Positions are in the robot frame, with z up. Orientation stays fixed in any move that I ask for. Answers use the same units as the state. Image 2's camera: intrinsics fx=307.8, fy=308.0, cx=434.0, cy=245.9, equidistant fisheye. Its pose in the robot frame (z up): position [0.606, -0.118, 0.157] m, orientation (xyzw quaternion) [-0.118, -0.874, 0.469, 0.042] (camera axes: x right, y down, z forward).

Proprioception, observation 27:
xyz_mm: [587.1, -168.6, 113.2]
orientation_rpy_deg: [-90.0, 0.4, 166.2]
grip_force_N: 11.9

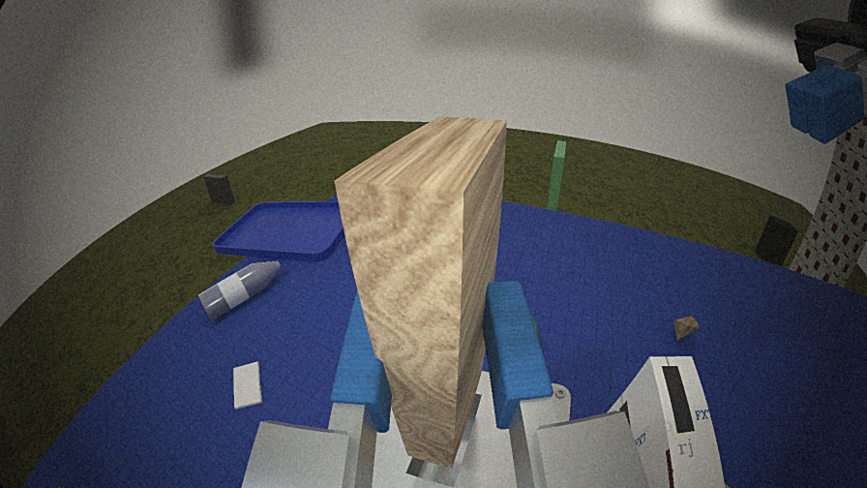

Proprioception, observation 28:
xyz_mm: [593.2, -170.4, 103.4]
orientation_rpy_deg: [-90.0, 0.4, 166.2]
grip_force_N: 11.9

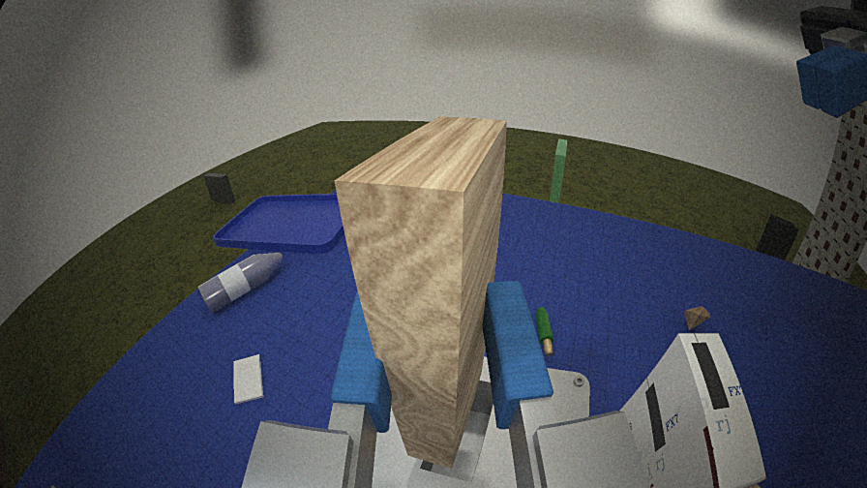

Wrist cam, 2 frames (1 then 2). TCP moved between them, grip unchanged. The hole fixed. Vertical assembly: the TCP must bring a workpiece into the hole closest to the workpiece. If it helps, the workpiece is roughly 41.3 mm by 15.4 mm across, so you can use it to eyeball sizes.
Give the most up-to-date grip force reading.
11.9 N
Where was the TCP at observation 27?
[587.1, -168.6, 113.2]
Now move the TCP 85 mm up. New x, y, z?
[593.2, -170.4, 188.4]
